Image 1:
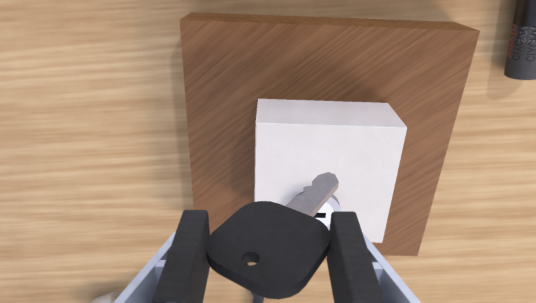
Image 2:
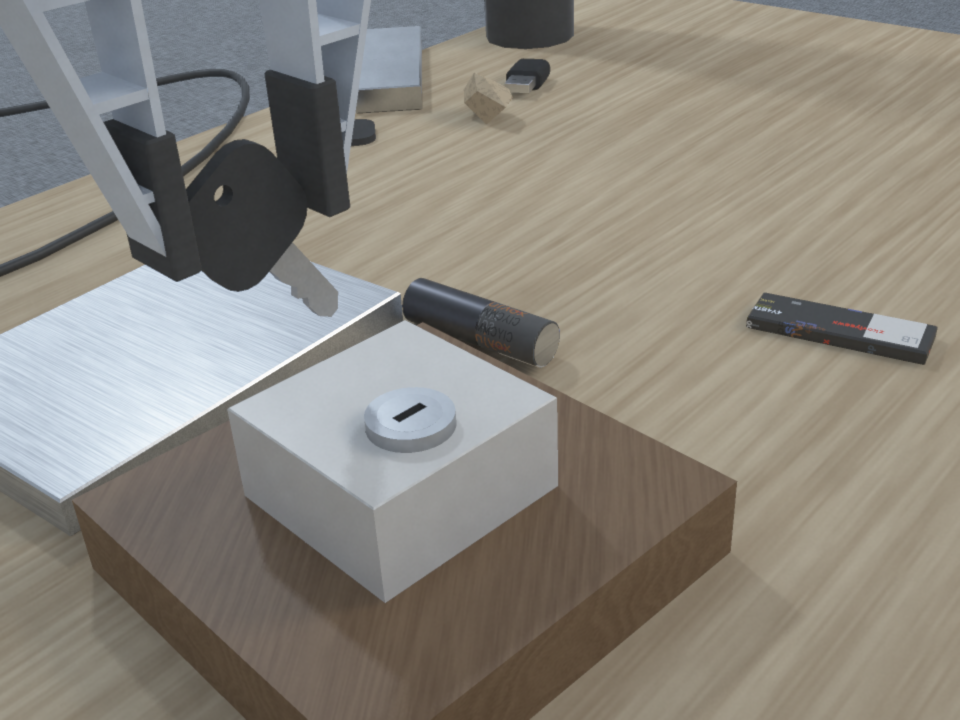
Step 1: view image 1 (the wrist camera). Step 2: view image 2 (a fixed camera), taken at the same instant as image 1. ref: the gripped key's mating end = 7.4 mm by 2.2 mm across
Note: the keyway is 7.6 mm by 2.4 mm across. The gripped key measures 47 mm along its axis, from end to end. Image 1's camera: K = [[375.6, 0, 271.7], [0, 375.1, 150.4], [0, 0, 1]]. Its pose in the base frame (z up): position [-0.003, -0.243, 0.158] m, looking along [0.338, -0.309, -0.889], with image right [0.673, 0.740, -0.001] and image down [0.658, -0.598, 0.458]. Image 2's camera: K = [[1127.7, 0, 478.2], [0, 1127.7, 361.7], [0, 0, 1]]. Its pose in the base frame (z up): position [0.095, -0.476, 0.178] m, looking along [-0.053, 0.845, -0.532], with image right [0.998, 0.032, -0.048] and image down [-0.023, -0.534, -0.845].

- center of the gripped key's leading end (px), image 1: [331, 176]
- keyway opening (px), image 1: [315, 215]
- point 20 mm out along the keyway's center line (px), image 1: [321, 253]
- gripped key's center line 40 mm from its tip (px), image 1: [254, 259]
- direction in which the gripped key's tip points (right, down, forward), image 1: [0.54, -0.41, 0.74]
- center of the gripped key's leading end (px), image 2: [331, 311]
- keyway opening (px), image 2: [409, 412]
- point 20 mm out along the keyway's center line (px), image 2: [401, 328]
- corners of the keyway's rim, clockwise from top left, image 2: [391, 418], [419, 402], [427, 406], [399, 422]
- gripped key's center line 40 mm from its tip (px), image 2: [223, 198]
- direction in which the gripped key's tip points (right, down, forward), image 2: [0.39, 0.48, 0.78]
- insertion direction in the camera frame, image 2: [0.05, 0.85, 0.53]
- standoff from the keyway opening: 13.9 mm
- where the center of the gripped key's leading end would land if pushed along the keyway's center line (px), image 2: [338, 366]
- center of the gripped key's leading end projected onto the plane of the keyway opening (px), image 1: [325, 154]

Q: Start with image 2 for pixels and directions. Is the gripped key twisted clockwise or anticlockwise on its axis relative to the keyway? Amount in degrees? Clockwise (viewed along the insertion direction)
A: anticlockwise, 1.3 degrees

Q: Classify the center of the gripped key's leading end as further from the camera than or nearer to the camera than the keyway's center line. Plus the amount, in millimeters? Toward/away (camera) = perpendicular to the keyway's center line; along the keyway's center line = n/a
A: further, 20.9 mm

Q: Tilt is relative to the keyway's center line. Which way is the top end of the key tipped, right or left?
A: It's tipped left.

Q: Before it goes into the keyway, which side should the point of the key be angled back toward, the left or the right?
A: It should be angled back toward the left.

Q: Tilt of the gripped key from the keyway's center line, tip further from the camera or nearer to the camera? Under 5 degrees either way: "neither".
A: further

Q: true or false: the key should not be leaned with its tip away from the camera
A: true

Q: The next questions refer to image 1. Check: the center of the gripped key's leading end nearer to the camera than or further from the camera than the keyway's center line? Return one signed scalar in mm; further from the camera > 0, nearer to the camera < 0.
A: -23.8

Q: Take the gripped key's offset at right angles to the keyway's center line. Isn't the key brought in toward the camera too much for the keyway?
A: Yes
